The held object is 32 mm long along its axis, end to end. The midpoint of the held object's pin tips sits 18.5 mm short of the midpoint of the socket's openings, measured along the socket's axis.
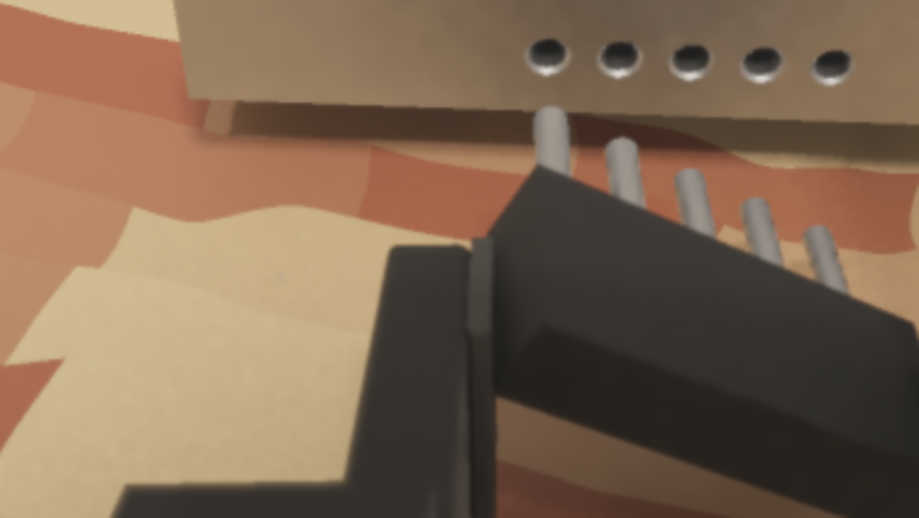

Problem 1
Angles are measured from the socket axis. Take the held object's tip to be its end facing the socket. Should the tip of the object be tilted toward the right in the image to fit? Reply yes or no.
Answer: yes
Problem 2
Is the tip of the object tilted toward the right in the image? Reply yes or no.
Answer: no
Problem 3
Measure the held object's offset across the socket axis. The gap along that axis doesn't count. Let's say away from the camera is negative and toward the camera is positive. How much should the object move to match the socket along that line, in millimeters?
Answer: -0.8 mm
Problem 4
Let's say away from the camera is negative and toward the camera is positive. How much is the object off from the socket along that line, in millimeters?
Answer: +0.8 mm
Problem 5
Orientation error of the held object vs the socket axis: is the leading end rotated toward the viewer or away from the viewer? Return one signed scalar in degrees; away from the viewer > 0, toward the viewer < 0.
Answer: 6.2
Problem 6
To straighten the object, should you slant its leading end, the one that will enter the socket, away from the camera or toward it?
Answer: toward
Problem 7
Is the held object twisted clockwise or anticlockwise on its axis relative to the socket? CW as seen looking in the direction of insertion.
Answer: clockwise
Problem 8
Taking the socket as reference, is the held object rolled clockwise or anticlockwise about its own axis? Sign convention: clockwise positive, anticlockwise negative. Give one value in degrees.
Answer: 26.0
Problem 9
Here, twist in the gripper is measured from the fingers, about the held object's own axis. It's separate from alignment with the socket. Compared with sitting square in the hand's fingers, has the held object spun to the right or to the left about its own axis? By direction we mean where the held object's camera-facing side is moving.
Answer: right
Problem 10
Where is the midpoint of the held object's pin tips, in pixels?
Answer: (689, 180)
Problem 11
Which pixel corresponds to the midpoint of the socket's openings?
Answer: (691, 61)
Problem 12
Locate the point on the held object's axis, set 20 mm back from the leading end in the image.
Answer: (718, 327)
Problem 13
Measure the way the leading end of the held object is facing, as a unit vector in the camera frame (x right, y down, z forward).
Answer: [-0.04, -0.60, 0.80]
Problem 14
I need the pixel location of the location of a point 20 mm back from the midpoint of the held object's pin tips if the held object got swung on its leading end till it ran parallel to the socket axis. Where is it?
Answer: (713, 344)
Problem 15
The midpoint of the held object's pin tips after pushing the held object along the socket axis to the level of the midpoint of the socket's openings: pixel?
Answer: (670, 59)
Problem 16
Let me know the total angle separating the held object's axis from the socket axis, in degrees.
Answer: 6.5
